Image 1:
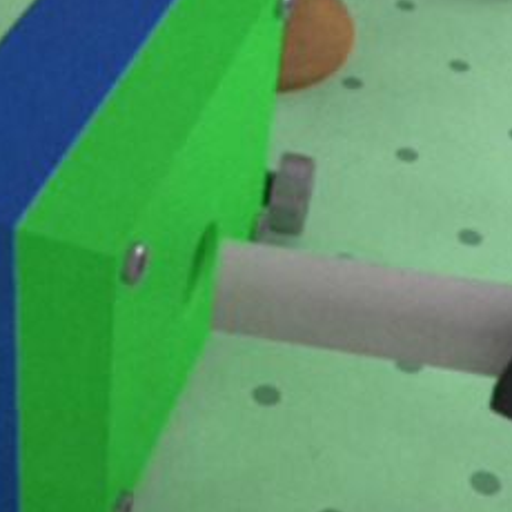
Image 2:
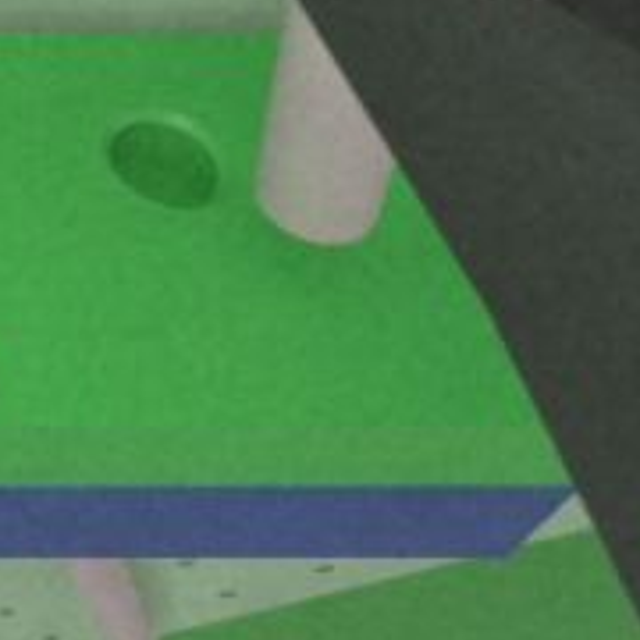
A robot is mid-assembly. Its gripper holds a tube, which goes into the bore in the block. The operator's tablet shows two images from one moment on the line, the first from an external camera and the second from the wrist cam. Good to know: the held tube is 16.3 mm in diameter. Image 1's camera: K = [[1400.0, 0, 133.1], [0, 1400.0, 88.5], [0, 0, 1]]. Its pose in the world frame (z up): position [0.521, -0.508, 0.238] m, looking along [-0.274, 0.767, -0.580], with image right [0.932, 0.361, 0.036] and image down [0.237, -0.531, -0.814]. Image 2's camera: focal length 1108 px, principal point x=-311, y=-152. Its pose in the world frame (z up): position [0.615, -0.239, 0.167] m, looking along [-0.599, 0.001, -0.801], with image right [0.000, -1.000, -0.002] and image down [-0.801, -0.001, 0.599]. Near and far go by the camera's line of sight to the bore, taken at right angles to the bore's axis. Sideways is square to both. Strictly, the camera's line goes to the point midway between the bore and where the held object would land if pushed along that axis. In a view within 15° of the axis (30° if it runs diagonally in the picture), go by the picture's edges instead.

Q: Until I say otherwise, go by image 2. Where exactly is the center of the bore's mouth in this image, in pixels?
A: x=166, y=156
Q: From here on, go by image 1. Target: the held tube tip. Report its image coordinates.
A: x=215, y=283
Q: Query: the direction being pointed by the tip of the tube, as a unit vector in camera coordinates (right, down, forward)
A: [-0.98, -0.14, 0.13]
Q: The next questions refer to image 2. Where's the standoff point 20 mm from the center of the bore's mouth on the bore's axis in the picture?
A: x=201, y=72
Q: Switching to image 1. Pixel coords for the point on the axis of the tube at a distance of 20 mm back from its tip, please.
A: x=328, y=302
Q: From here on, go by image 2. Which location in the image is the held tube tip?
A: x=314, y=195
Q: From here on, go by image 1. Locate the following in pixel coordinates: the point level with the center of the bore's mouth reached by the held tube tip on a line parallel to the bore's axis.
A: x=176, y=272
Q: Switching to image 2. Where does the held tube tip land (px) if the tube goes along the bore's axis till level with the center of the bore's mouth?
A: x=297, y=225
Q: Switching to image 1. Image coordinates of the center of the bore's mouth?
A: x=200, y=269
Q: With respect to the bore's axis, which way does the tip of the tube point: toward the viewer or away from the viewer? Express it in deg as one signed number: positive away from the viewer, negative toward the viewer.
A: -8
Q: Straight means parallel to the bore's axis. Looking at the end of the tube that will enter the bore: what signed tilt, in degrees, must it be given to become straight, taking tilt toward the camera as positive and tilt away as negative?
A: -8°
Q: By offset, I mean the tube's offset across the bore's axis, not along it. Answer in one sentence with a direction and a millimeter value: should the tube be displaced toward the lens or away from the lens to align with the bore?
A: It should be displaced 20.0 mm away from the lens.
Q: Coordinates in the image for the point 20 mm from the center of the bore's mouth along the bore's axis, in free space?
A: x=300, y=298
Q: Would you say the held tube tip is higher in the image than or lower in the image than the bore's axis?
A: lower
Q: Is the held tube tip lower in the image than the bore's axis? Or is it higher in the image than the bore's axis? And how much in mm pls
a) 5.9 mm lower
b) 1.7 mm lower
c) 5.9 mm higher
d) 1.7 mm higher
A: b
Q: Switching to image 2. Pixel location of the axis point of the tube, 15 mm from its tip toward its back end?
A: x=330, y=130
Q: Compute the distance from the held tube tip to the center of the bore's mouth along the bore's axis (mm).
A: 7.4
